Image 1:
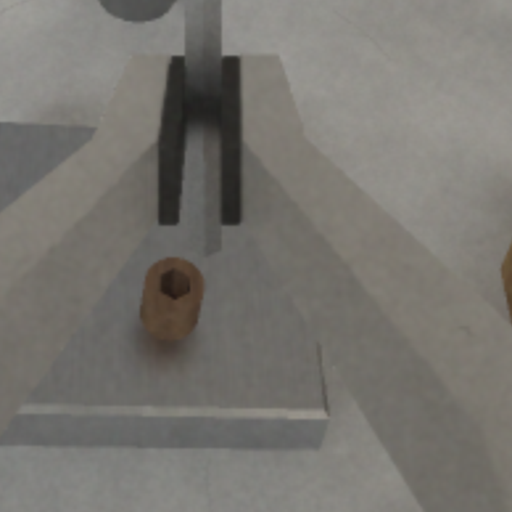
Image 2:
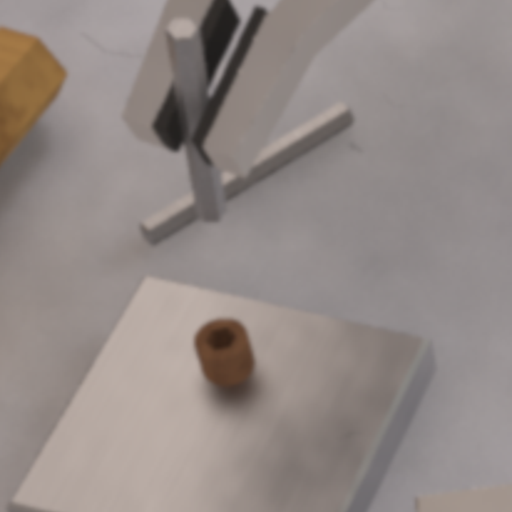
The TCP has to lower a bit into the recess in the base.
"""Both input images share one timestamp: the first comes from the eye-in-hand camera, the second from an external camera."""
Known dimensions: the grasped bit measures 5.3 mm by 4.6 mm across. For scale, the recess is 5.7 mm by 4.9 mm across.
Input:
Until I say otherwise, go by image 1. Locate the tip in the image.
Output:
[204, 244]
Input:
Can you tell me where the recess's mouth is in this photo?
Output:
[174, 283]
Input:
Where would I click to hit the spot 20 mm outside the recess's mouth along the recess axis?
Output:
[190, 198]
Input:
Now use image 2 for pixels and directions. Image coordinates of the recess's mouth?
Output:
[220, 338]
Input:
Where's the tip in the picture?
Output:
[211, 212]
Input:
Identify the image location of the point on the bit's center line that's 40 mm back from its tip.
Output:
[187, 62]
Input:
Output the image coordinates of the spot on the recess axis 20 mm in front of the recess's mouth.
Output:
[198, 263]
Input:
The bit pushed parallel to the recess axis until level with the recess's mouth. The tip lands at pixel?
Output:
[235, 297]
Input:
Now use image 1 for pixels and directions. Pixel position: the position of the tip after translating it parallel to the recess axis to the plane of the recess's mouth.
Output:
[185, 340]
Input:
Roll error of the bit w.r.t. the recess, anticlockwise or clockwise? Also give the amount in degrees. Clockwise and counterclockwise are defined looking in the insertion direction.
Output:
clockwise, 4°
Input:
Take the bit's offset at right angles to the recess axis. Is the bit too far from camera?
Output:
No
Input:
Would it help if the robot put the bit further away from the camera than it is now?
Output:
Yes
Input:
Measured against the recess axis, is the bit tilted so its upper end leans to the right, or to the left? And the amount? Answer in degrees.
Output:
left, 8°
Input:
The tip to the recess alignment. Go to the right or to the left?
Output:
left
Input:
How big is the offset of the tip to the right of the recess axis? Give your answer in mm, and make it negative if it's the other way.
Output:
3
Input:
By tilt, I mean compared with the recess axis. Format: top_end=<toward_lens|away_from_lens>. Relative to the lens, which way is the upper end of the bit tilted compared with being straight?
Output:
top_end=away_from_lens
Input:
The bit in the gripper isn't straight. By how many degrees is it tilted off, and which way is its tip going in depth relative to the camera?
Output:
3°, tip toward the camera
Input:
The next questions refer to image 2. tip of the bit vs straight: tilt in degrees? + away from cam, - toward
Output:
+8°
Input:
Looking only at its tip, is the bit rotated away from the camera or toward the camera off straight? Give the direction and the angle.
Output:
Away from the camera, 8°
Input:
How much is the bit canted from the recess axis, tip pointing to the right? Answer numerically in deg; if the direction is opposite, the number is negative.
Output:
-4
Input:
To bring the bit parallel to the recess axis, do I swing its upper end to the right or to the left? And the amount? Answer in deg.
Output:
left, 4°
